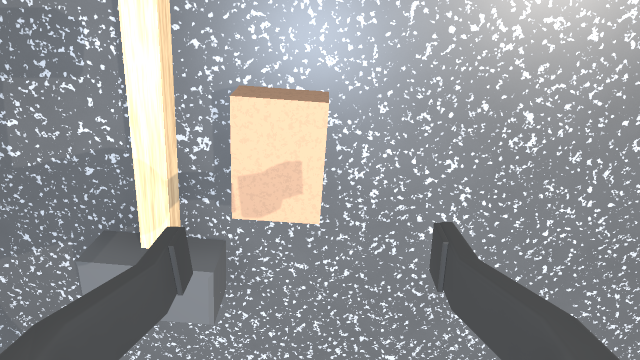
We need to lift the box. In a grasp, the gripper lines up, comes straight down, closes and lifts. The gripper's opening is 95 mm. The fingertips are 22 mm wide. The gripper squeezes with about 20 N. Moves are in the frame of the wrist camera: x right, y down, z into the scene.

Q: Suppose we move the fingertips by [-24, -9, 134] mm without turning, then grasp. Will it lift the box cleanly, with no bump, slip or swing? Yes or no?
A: Yes

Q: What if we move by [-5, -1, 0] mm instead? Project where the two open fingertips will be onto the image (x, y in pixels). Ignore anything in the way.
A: [176, 247] and [418, 243]

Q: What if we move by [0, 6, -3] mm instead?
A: [187, 266] and [433, 263]

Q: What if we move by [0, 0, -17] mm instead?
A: [174, 258] and [444, 254]

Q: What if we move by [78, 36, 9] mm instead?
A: [382, 332] and [612, 330]
